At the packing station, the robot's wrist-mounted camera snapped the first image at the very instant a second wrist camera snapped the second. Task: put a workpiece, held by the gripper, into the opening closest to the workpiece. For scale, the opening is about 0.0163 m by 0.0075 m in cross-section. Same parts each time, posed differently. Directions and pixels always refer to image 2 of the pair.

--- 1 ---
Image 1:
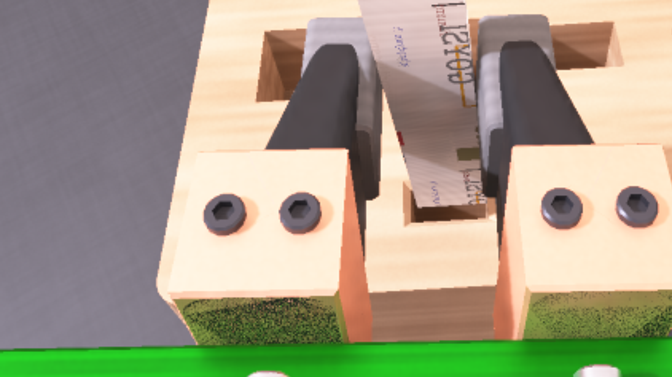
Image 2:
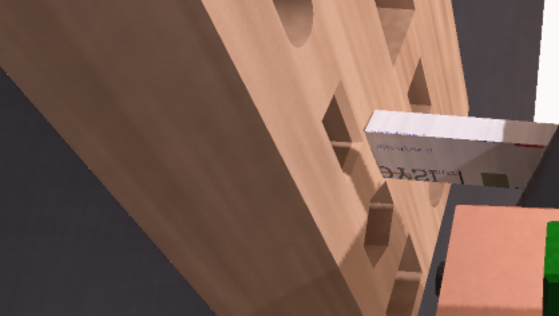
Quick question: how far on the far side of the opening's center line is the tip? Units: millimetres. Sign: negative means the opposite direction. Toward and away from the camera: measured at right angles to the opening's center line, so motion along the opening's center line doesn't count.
-0.3

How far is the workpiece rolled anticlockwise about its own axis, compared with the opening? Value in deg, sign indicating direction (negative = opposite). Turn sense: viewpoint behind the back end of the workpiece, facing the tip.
-1.2

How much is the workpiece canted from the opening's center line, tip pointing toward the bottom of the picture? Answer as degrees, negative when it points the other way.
-0.9

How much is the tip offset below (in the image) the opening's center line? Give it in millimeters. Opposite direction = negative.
1.9

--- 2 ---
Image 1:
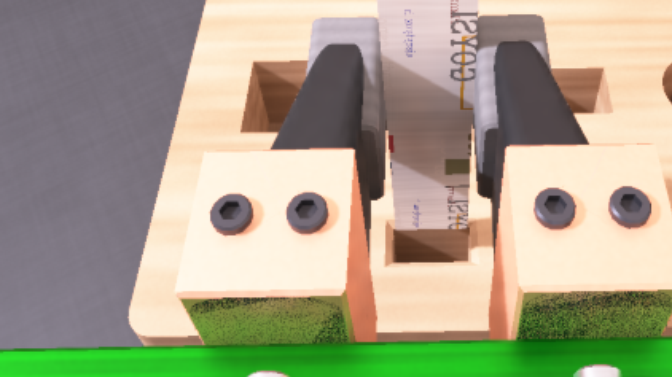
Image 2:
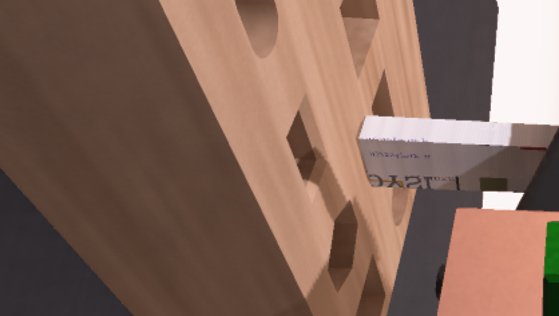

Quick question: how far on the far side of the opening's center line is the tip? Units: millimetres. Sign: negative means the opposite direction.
0.0

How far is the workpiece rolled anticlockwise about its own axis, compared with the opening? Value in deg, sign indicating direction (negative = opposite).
0.0

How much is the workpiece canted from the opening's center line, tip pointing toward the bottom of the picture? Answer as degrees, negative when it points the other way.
0.0

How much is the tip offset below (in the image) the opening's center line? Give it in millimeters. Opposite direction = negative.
0.0
